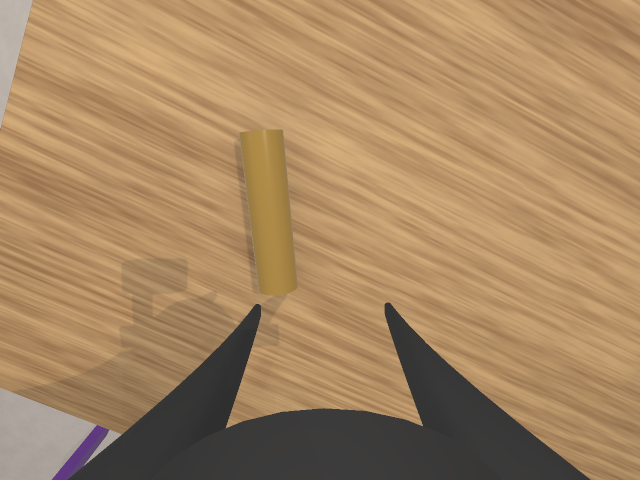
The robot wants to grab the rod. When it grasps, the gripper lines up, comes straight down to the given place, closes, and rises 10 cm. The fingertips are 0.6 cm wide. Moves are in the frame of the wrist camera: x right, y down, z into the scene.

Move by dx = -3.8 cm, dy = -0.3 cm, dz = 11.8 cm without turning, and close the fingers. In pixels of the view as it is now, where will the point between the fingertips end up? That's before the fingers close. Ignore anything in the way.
(274, 276)

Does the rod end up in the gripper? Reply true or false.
false

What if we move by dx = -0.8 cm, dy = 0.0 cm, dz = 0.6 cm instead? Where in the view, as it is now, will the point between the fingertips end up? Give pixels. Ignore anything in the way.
(305, 306)

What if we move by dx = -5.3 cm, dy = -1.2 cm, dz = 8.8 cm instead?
(247, 267)

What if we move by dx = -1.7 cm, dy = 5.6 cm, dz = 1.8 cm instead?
(289, 411)

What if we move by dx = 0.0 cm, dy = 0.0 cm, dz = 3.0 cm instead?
(322, 297)

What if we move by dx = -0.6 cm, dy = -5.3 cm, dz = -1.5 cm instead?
(308, 189)

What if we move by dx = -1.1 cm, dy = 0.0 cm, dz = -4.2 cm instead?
(290, 333)

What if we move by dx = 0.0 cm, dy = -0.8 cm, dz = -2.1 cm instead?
(323, 299)

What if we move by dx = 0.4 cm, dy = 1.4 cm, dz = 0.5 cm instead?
(331, 336)
